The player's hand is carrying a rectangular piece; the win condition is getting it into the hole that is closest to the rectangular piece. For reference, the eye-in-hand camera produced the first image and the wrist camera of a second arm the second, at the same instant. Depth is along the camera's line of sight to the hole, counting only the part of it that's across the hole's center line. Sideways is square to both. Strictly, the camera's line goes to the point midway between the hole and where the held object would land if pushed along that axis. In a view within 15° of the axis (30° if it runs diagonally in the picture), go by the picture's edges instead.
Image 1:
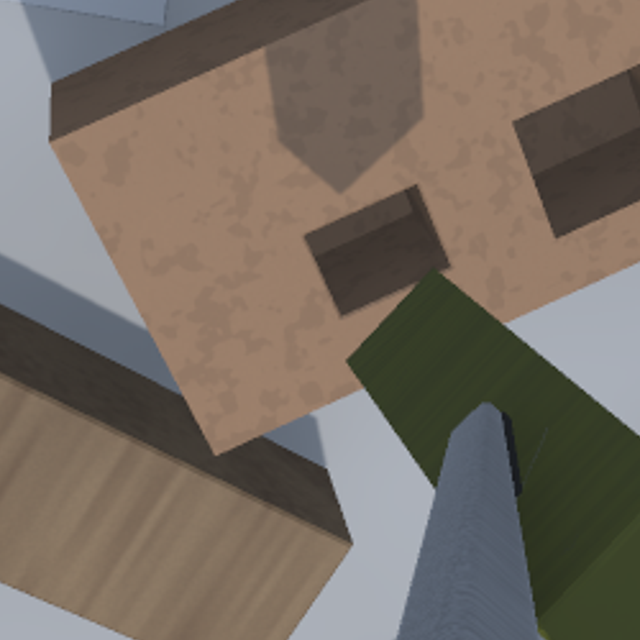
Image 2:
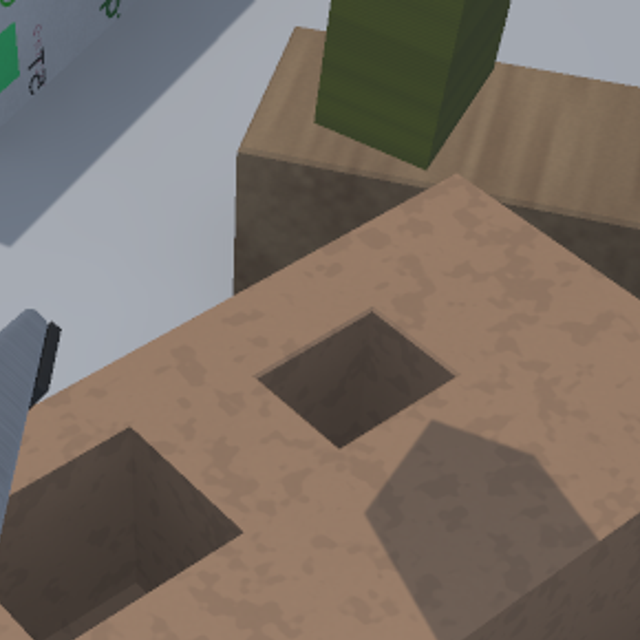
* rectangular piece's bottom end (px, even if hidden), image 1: [421, 344]
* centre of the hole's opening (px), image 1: [378, 252]
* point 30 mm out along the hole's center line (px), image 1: [421, 325]
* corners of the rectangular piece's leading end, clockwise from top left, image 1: [432, 272], [492, 328], [411, 414], [350, 359]
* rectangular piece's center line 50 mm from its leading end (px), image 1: [535, 465]
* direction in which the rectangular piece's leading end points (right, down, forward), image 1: [-0.22, -0.27, 0.94]
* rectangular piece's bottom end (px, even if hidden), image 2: [404, 99]
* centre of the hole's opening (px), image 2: [356, 375]
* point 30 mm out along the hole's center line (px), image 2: [380, 161]
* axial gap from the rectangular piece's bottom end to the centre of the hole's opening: 3.74 cm
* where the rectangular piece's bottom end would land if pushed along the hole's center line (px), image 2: [371, 375]
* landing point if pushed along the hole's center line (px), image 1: [368, 249]
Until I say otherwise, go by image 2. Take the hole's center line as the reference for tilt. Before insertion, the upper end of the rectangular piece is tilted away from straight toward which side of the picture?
Right
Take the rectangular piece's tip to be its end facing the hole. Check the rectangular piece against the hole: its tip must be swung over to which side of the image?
Right
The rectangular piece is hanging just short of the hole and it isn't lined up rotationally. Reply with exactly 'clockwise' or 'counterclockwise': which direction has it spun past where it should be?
counterclockwise
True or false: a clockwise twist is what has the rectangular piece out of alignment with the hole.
False
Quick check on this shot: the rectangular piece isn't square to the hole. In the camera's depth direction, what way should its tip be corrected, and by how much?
Toward the camera, 8°
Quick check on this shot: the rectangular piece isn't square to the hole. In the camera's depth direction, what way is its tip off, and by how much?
Away from the camera, 8°
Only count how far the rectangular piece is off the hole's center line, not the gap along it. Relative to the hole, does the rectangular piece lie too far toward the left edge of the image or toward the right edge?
It lies too far toward the right edge.
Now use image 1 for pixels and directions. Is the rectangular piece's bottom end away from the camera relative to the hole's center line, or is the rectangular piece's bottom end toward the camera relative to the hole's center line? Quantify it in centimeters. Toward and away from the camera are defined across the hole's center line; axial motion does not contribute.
toward, 0.12 cm
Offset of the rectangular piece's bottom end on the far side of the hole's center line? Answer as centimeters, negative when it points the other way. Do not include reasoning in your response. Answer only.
-0.12
